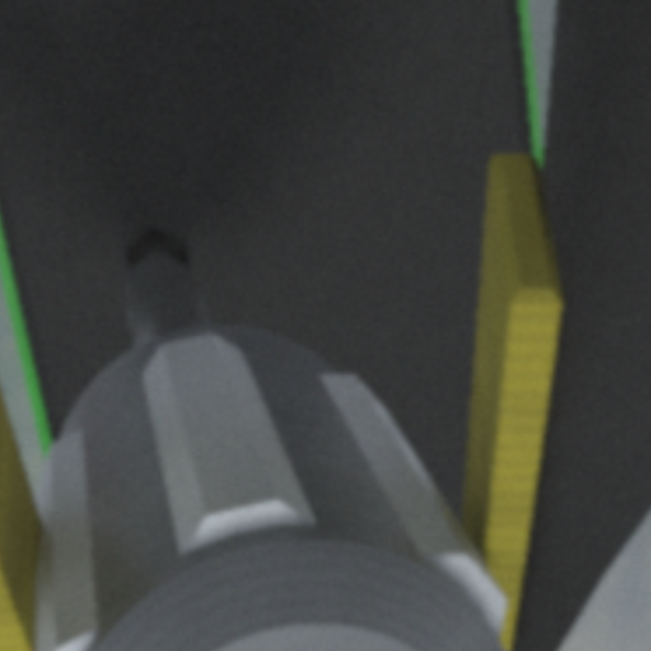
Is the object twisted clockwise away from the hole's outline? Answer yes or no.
Yes
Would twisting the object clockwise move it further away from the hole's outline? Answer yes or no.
Yes
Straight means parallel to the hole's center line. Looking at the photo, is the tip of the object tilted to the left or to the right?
To the left.
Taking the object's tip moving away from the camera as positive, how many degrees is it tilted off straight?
4.4°
